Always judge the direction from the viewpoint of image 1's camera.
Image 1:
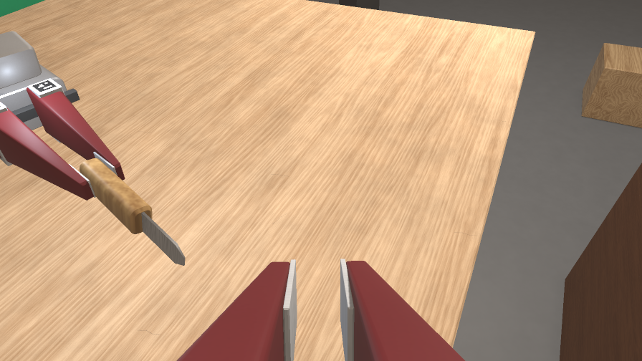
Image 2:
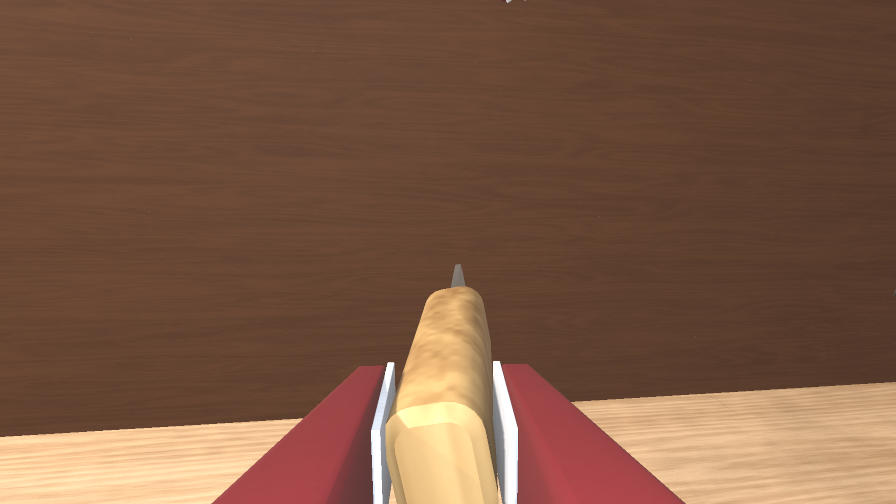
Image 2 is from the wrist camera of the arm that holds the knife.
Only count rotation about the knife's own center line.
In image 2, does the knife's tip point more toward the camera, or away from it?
away
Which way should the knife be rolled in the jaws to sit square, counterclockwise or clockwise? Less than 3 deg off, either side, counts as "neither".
counterclockwise
